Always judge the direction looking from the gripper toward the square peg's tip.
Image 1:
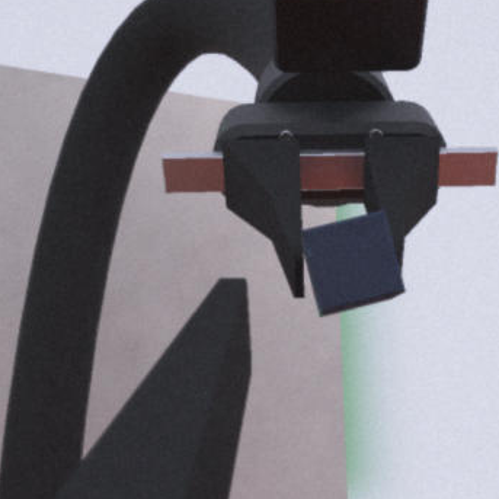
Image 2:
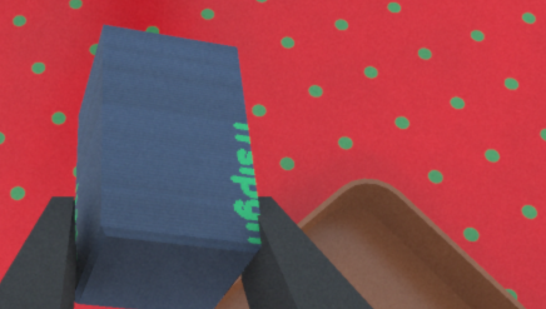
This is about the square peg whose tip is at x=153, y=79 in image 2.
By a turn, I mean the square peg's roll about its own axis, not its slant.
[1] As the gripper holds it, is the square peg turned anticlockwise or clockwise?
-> clockwise
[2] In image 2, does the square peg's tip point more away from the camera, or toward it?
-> away
